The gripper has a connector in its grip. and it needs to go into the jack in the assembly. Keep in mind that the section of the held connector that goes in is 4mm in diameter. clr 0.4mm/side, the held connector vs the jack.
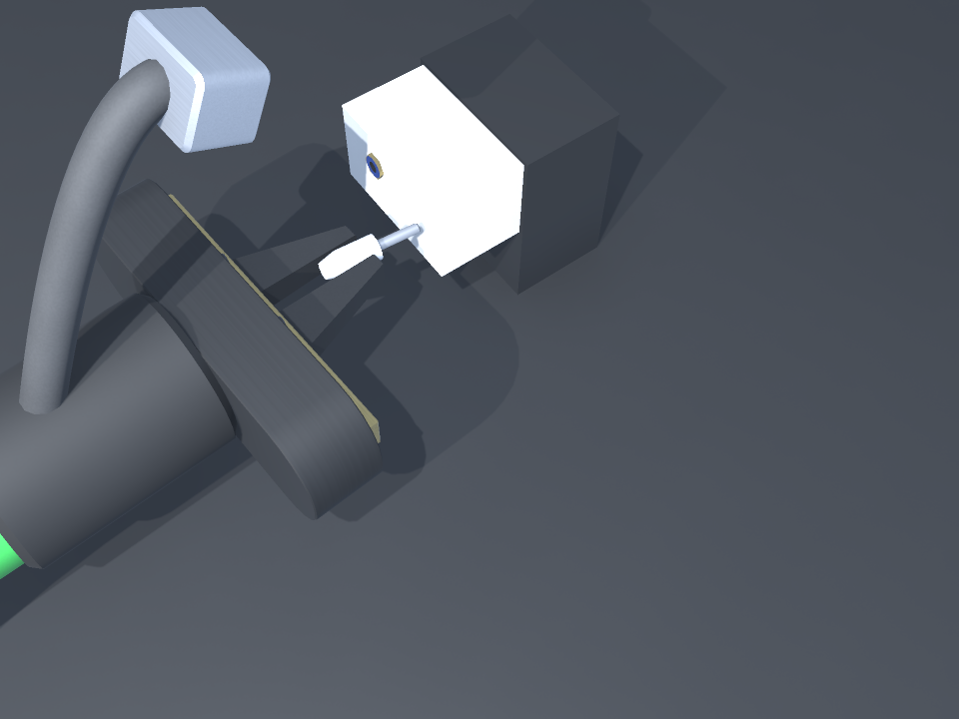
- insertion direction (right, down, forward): [0.80, -0.50, 0.33]
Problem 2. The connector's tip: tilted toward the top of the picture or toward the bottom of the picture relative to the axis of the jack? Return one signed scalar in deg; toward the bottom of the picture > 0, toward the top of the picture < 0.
4
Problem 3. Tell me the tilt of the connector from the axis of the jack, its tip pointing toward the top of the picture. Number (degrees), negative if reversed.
-4
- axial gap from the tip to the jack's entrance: 1.7 mm
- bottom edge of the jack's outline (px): (375, 172)
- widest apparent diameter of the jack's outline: 12 px
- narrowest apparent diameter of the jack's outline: 4 px
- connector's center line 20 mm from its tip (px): (371, 248)
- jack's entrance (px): (372, 167)
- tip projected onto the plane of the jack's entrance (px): (422, 225)
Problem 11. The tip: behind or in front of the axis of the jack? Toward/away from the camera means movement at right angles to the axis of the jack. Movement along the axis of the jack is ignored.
in front
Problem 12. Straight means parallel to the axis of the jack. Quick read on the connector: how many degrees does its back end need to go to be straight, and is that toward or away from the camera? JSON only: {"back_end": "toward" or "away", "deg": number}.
{"back_end": "toward", "deg": 3}
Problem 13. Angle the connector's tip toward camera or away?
away
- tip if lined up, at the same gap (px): (369, 169)
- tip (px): (418, 227)
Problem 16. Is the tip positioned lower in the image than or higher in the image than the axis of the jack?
lower
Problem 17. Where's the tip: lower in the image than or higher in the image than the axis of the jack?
lower
